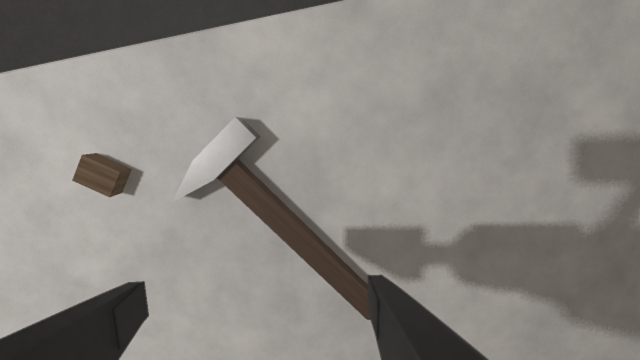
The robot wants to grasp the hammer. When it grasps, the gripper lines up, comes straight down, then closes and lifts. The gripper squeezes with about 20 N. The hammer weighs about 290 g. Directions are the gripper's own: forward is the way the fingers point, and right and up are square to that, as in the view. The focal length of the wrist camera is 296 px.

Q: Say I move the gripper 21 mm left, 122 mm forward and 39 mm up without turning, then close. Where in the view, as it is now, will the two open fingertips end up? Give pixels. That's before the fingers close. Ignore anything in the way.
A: (196, 169) and (314, 167)

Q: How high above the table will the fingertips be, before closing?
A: 14 mm

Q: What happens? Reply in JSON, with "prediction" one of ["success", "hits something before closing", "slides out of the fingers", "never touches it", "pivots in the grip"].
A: {"prediction": "hits something before closing"}

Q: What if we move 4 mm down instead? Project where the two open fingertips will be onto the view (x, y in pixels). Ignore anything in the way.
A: (147, 307) and (367, 301)

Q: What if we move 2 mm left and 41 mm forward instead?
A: (182, 257) and (350, 253)

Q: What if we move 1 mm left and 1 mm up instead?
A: (145, 296) and (365, 290)
